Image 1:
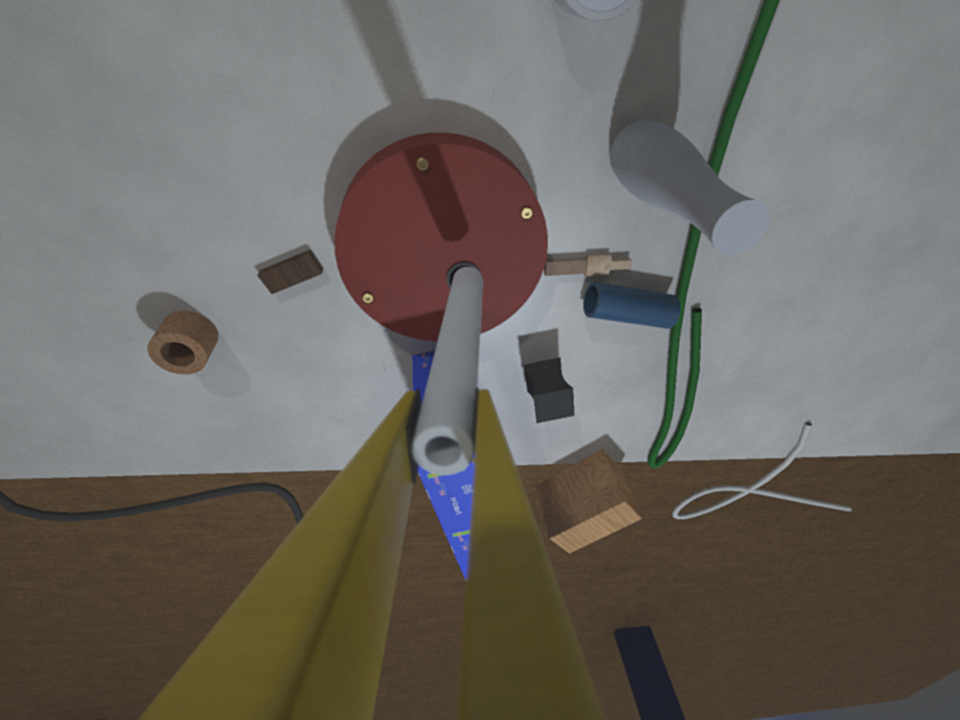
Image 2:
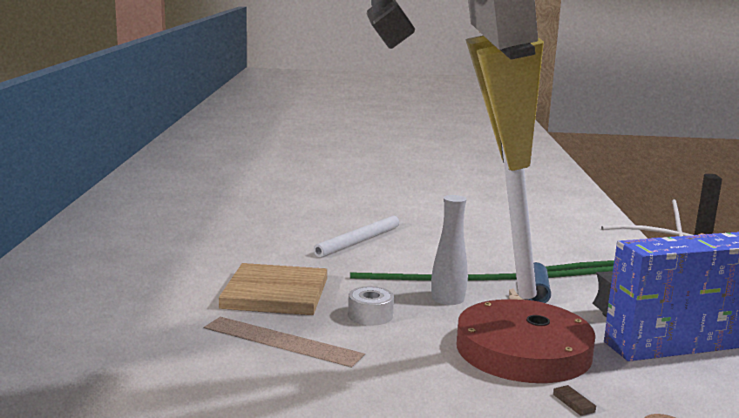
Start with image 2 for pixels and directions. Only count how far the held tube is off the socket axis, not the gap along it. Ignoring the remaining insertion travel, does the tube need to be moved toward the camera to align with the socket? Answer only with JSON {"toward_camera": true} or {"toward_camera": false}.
{"toward_camera": false}
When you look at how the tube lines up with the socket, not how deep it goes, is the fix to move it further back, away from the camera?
Yes
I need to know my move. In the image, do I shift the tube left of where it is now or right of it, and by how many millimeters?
Right of it, 11 mm
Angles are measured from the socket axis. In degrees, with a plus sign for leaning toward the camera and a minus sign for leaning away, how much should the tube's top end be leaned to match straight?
-12°
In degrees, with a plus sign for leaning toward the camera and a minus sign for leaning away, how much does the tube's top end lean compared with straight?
+12°
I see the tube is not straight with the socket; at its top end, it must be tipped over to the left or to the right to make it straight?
It must be tipped to the right.
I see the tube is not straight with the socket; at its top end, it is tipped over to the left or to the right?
It is tipped to the left.
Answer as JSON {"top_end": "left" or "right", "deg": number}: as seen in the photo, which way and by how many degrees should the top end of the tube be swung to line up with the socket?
{"top_end": "right", "deg": 9}
